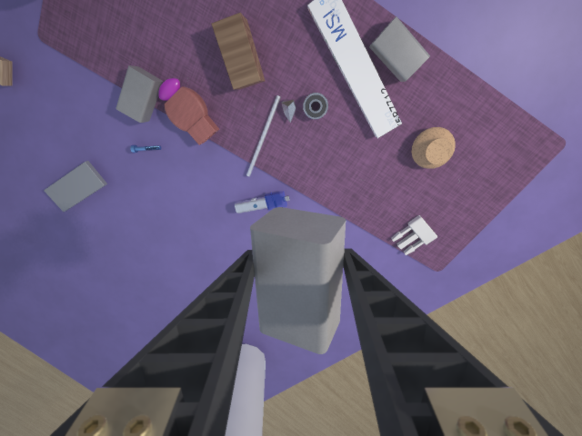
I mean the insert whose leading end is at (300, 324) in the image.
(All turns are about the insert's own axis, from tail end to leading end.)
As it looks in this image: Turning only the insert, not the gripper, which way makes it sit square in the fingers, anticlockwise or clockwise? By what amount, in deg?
anticlockwise, 24 degrees
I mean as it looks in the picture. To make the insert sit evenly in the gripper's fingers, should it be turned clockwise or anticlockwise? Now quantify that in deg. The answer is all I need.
anticlockwise, 24 degrees
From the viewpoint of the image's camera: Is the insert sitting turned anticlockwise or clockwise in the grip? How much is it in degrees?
clockwise, 24 degrees
